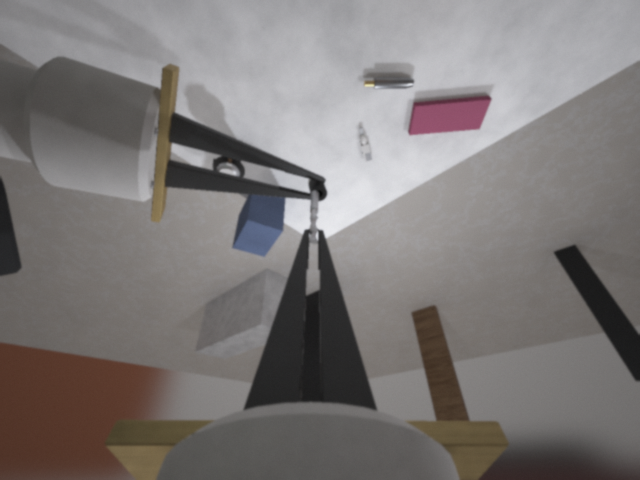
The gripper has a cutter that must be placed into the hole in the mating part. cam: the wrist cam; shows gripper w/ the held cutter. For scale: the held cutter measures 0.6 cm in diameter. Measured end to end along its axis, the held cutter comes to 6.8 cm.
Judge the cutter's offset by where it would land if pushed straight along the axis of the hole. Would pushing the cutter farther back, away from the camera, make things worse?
No
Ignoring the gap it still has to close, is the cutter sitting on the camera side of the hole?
Yes
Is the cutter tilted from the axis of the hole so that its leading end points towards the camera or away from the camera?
Away
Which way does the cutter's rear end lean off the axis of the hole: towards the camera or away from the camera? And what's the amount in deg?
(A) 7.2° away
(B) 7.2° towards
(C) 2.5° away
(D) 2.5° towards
D
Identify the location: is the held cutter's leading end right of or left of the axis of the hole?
Left
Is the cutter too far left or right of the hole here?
left
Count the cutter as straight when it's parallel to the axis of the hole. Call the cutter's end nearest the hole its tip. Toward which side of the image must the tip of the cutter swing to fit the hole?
Left
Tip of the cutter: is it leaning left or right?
Right.
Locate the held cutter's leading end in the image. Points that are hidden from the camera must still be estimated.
x=314, y=193
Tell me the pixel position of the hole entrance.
x=319, y=193
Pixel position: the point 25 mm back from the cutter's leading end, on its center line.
x=314, y=208
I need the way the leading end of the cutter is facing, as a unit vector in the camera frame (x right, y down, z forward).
[-0.01, -0.55, 0.84]
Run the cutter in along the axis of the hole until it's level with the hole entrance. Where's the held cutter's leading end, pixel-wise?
x=314, y=192
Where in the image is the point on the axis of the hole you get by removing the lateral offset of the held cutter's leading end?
x=319, y=195
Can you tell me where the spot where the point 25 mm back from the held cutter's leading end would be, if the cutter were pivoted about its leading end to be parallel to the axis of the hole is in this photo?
x=318, y=208
